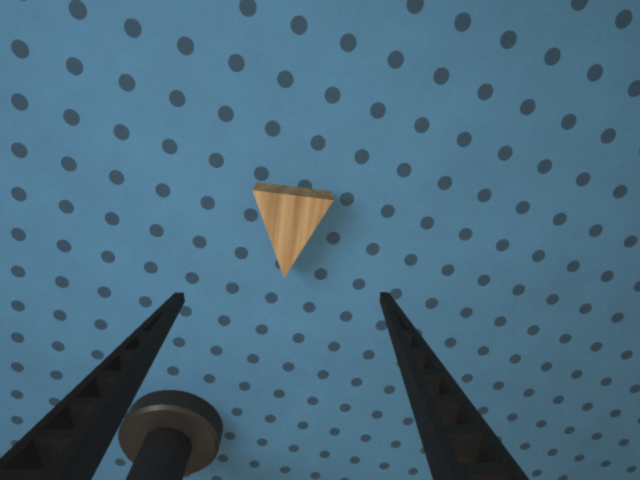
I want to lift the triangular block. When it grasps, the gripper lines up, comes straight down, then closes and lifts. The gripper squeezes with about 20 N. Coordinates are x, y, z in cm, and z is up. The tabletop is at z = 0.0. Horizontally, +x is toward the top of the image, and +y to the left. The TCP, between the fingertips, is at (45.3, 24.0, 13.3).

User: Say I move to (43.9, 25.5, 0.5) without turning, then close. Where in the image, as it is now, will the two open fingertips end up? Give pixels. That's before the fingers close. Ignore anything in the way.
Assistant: (220, 222) and (326, 222)

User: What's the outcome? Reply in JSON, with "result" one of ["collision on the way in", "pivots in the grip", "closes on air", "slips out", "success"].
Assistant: {"result": "success"}

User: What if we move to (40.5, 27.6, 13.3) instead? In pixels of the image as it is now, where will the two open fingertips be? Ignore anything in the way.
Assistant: (117, 392) and (293, 391)

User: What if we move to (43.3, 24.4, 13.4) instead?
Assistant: (179, 339) and (367, 338)

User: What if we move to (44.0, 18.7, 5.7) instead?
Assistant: (314, 249) and (442, 249)

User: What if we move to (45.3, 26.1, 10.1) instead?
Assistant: (159, 262) and (323, 262)
